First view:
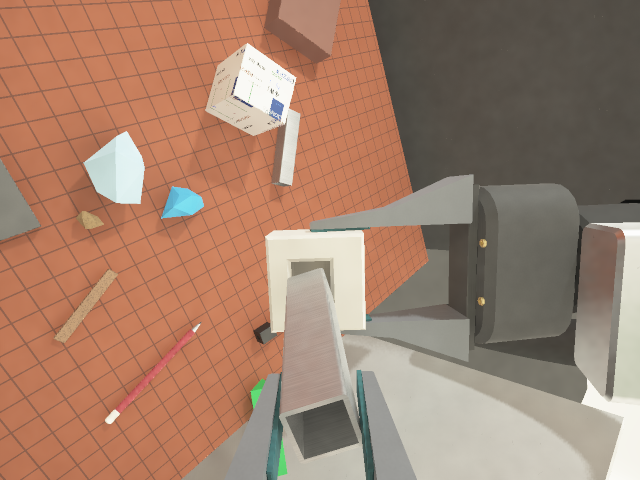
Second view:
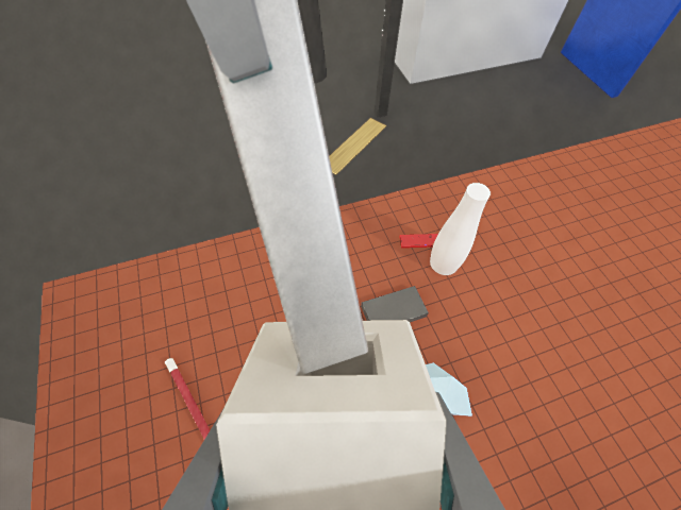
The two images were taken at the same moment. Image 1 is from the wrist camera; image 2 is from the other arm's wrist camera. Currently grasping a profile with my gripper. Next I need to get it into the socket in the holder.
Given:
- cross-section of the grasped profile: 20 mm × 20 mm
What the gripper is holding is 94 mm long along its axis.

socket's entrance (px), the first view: (310, 281)
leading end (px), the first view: (310, 289)
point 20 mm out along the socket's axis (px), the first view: (308, 291)
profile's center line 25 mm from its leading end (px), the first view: (312, 312)
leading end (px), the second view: (328, 345)
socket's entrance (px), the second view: (341, 352)
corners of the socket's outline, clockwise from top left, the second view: (309, 336), (372, 335), (378, 370), (303, 372)
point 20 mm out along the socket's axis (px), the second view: (339, 291)
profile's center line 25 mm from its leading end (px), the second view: (309, 271)
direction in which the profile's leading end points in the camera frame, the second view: [0.19, 0.91, 0.36]
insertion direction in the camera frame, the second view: [0.02, 0.96, 0.29]
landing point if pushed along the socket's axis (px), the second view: (328, 351)
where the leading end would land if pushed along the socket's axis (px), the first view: (310, 288)
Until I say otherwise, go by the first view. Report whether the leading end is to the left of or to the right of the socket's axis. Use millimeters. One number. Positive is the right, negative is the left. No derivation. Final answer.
0
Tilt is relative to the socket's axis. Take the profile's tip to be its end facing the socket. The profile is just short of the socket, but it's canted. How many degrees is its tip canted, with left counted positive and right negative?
+5°
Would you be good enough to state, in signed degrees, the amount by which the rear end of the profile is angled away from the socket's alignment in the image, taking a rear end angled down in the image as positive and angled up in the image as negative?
+10°
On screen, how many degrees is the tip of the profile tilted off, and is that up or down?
10°, up
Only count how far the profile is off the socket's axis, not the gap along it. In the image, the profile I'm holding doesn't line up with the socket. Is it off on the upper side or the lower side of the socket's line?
lower
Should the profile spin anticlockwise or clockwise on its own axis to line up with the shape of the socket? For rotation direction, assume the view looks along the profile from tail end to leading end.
clockwise
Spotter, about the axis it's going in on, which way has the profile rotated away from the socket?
Counterclockwise
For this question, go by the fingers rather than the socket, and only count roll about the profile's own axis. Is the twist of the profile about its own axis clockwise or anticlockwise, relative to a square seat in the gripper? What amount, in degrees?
15° anticlockwise
